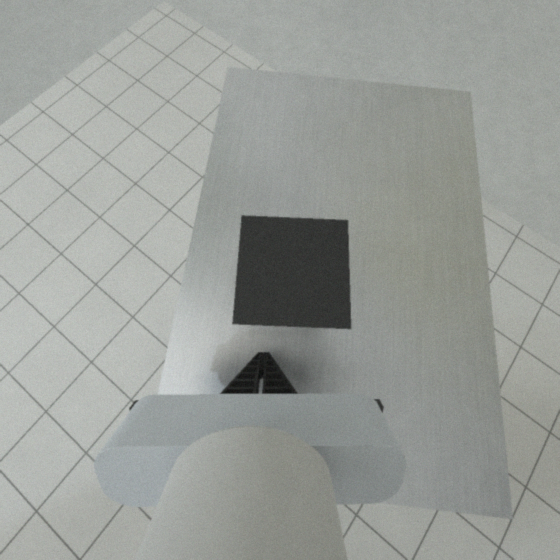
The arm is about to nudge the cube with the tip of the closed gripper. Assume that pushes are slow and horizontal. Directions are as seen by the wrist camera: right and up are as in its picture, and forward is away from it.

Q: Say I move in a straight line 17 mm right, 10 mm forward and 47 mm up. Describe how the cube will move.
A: It slides along with almost no turn.
